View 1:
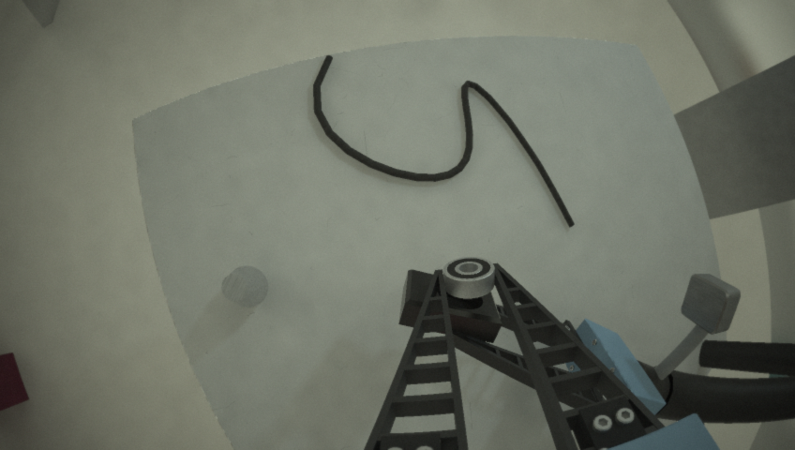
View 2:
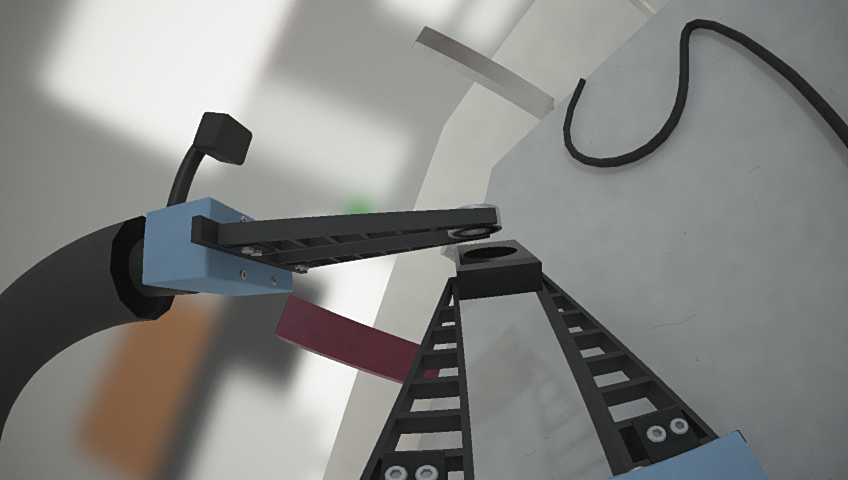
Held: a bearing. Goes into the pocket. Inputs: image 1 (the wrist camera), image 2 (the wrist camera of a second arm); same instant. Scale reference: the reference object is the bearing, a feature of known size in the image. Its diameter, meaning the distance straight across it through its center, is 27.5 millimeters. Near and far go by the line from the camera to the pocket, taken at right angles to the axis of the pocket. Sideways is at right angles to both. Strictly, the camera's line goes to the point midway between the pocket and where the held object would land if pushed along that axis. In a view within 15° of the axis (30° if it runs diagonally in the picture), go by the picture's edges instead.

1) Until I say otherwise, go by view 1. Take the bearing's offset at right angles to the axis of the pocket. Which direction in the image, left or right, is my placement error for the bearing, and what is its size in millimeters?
Right, 2.7 mm

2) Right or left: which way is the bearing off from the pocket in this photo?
It's off to the right.

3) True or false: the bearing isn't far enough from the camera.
True

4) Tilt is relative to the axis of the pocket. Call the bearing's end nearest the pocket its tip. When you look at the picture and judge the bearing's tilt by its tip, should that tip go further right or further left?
The tip should go further left.
